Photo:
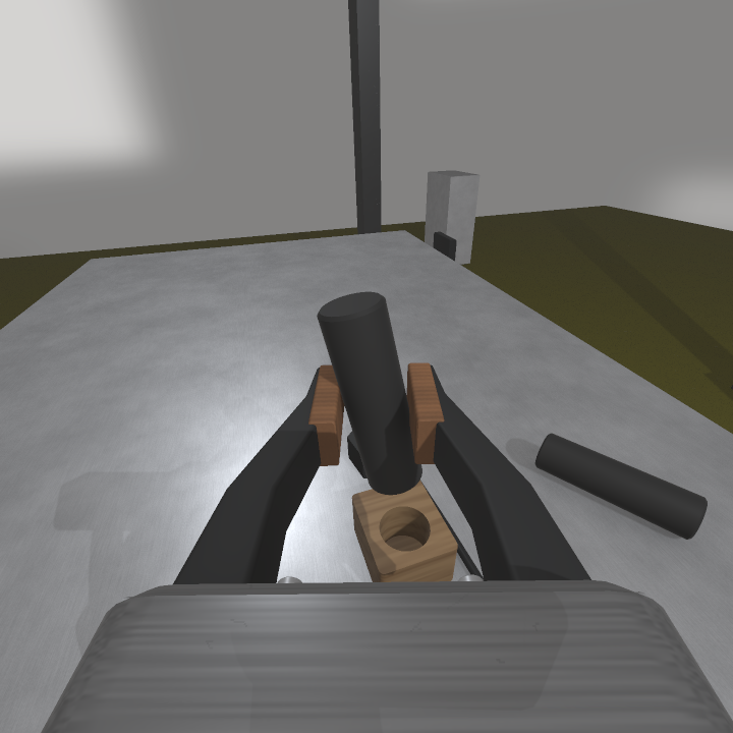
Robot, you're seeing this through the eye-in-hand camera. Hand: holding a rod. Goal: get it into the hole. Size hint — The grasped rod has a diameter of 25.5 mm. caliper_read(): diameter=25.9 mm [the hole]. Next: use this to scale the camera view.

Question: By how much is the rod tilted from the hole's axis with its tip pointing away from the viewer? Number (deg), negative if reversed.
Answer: -3
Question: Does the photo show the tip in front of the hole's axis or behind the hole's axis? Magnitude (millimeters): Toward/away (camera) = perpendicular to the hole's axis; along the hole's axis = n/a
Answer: behind, 0.4 mm
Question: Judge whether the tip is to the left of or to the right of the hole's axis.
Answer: left
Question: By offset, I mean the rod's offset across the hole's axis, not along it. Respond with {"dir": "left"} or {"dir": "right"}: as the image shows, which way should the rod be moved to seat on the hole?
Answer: {"dir": "right"}
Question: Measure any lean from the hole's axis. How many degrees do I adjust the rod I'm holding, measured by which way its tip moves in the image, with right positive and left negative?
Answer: -12°
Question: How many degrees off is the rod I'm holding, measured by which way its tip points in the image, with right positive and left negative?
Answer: 12°
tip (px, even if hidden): (395, 475)
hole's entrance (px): (404, 527)
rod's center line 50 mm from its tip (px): (371, 384)
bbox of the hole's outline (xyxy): [379, 506, 430, 551]
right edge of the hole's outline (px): (430, 529)
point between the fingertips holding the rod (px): (375, 384)
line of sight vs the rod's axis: 46°
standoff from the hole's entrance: 37.0 mm
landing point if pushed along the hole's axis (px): (394, 526)
